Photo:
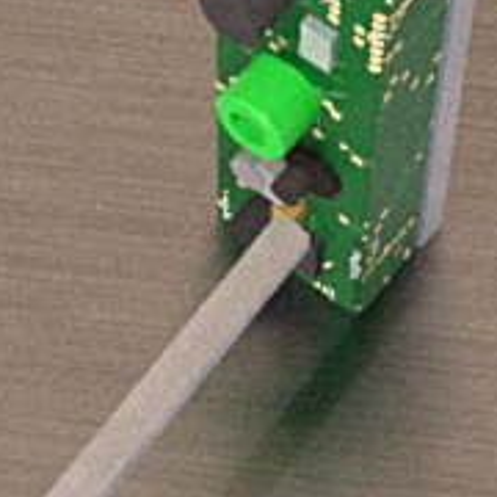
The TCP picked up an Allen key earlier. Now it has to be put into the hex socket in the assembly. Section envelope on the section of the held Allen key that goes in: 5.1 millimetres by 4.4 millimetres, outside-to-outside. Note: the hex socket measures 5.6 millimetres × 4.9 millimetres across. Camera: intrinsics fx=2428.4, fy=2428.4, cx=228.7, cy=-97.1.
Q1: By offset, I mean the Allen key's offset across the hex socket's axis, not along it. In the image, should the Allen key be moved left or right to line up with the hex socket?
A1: Left
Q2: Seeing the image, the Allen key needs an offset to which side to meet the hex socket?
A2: The left
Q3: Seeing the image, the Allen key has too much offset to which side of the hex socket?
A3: The right
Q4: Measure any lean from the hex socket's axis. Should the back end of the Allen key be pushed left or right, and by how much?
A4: Left, 2°
